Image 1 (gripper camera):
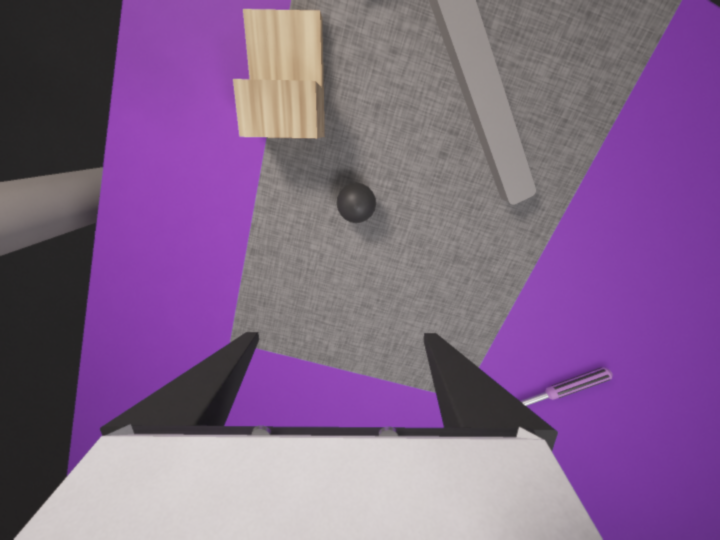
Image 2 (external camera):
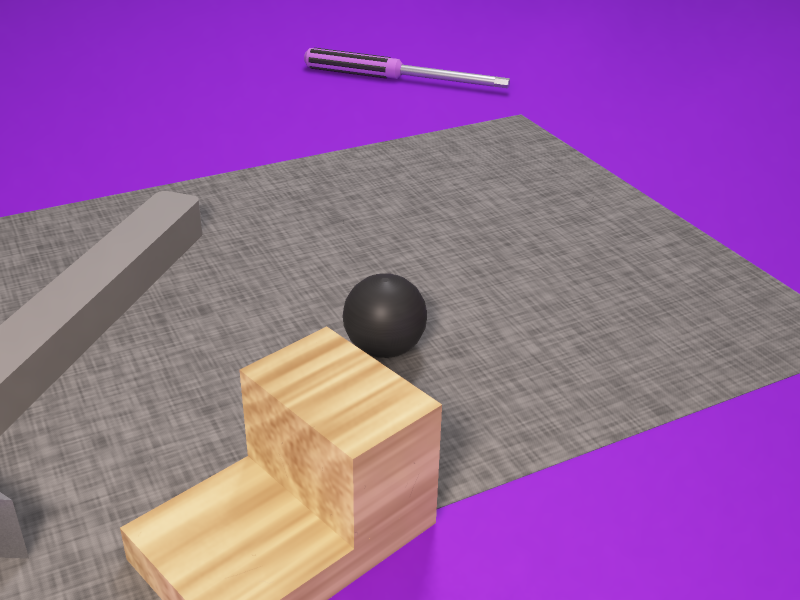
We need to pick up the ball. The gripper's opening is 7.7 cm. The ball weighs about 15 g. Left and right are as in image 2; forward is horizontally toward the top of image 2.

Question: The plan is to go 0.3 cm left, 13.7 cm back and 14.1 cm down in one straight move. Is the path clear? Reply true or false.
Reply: false
